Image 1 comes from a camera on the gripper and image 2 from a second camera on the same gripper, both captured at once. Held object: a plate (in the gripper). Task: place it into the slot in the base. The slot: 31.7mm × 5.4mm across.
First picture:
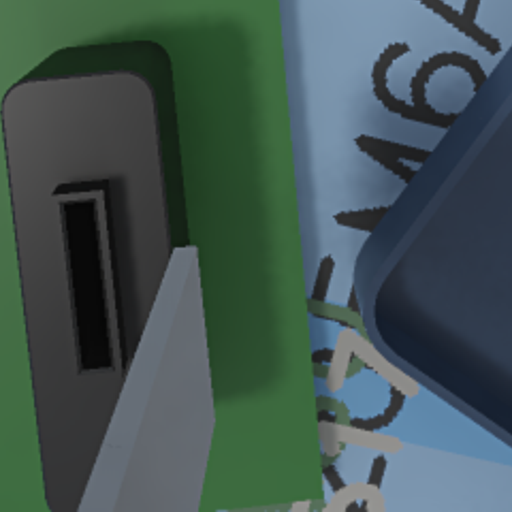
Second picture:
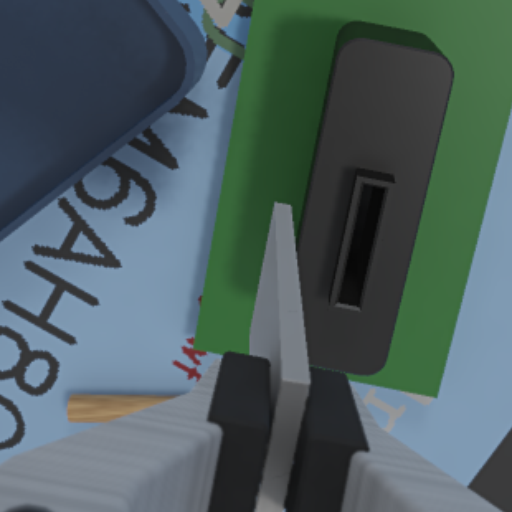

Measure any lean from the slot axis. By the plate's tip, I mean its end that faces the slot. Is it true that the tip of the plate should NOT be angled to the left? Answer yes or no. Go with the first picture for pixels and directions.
no
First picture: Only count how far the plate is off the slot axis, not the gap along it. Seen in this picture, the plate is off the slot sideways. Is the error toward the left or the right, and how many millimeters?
Toward the right, 20.0 mm
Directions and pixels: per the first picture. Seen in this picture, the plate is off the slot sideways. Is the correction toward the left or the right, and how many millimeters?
Toward the left, 20.0 mm
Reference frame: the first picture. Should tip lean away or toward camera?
away
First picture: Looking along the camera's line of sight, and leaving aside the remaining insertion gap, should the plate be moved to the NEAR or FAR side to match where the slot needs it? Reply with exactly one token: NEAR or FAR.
FAR
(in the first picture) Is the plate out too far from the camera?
No
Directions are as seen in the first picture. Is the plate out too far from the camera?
No
